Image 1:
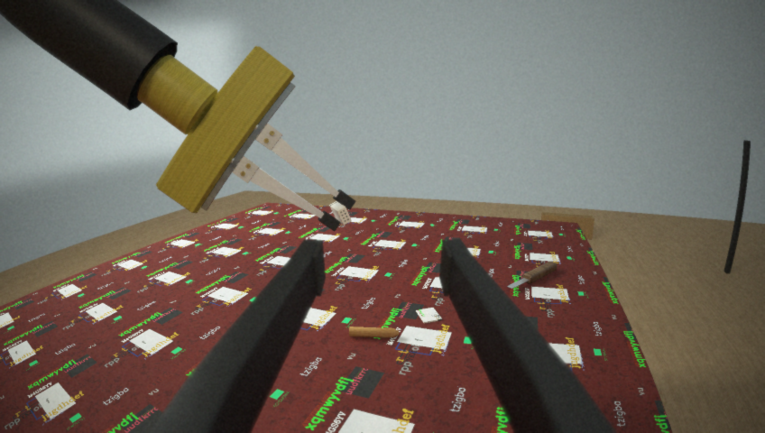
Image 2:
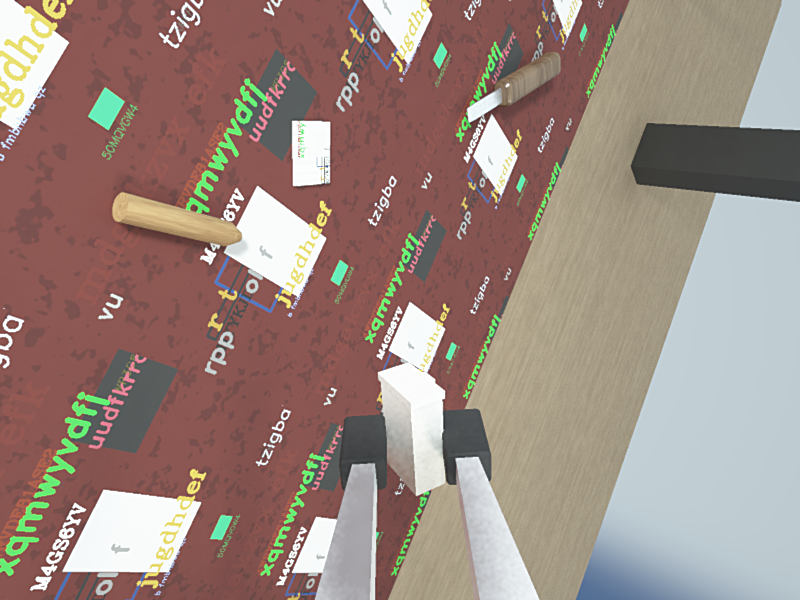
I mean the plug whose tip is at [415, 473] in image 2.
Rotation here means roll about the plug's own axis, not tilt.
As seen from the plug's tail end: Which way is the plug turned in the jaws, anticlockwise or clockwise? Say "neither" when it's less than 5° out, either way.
anticlockwise
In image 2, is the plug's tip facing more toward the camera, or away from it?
away
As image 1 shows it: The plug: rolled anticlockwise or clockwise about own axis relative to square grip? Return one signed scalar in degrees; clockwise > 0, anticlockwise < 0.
28.2
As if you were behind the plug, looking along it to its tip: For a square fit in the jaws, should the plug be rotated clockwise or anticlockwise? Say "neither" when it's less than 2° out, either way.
clockwise
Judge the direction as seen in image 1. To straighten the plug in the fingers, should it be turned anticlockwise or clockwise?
anticlockwise
